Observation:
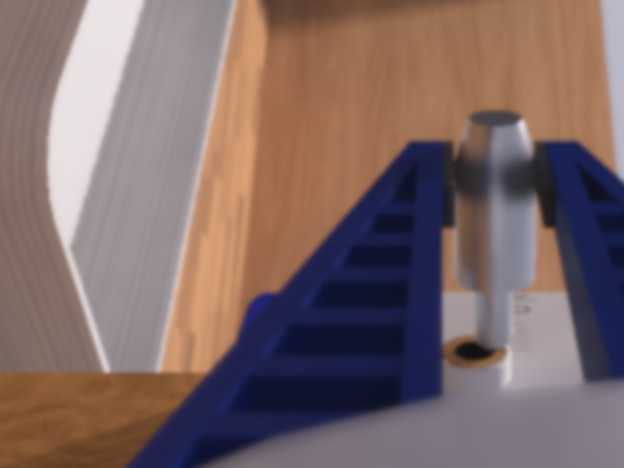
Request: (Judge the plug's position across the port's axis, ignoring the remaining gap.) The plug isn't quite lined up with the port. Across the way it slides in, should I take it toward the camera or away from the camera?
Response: toward
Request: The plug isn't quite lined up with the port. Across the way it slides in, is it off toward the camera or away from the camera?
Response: away
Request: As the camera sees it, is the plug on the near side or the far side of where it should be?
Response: the far side
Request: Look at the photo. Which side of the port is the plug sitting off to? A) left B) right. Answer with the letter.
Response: B
